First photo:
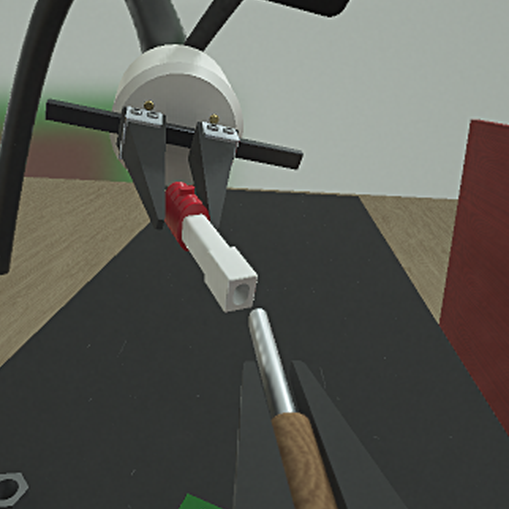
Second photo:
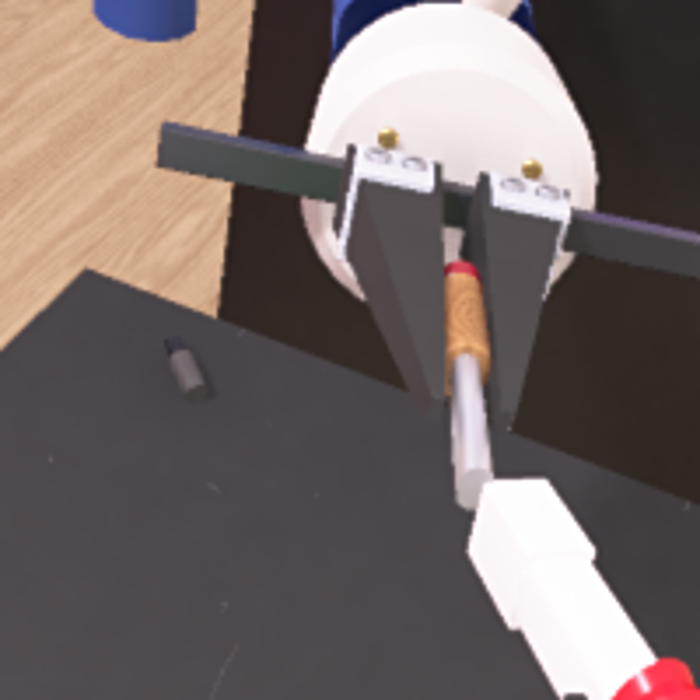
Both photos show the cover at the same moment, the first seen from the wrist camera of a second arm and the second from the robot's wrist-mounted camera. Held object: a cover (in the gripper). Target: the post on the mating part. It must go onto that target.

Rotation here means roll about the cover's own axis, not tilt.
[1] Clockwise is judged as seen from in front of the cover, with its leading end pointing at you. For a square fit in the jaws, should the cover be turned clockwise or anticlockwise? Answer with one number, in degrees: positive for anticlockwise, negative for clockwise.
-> -10

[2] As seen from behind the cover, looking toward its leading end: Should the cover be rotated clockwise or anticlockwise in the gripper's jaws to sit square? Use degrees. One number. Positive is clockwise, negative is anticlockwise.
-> -10

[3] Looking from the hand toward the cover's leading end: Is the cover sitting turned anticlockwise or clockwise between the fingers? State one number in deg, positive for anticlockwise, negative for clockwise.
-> -10
